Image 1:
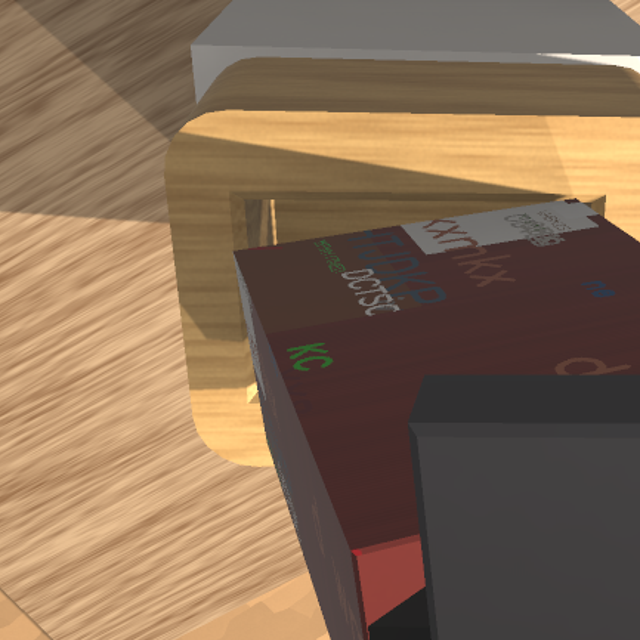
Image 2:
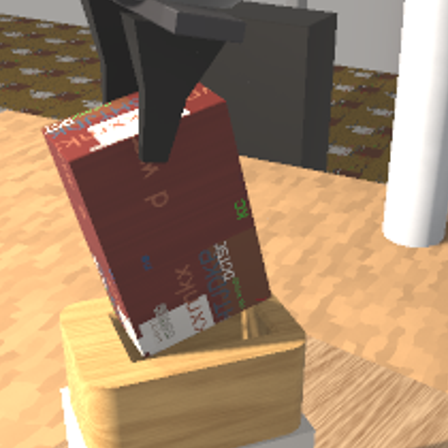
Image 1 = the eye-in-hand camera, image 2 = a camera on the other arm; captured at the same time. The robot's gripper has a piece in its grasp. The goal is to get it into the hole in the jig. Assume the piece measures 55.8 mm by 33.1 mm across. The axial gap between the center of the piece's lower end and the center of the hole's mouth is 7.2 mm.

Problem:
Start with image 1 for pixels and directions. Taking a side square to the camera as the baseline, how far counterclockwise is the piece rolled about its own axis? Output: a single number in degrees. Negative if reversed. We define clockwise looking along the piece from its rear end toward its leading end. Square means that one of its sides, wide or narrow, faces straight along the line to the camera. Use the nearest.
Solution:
-28.5
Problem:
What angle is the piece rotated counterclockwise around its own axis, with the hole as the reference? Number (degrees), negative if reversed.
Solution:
+4.6
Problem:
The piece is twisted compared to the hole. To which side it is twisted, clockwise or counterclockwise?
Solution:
Counterclockwise
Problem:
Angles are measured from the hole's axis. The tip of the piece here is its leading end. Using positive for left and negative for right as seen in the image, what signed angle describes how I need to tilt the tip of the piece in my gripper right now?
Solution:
-14.3°
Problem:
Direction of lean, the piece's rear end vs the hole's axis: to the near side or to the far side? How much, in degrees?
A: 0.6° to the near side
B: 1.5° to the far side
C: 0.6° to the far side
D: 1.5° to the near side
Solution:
D
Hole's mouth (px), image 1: (422, 301)
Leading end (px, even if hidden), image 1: (421, 318)
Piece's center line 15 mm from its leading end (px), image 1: (447, 353)
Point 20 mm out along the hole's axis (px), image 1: (424, 352)
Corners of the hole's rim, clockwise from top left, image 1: (242, 203), (593, 205), (580, 389), (258, 393)
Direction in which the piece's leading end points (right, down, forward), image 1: [-0.36, -0.41, 0.84]
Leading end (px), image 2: (193, 307)
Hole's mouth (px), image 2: (193, 322)
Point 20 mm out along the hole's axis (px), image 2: (192, 279)
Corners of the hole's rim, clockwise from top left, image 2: (113, 314), (242, 290), (273, 330), (135, 359)
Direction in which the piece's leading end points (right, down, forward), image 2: [0.16, 0.76, 0.63]
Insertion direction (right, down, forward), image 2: [-0.05, 0.85, 0.53]
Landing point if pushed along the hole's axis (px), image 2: (193, 322)
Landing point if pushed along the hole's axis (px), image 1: (420, 301)
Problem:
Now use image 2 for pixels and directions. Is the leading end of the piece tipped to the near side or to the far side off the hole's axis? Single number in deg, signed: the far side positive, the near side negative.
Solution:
+6.4
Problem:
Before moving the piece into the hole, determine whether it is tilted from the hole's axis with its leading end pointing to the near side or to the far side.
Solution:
Far side
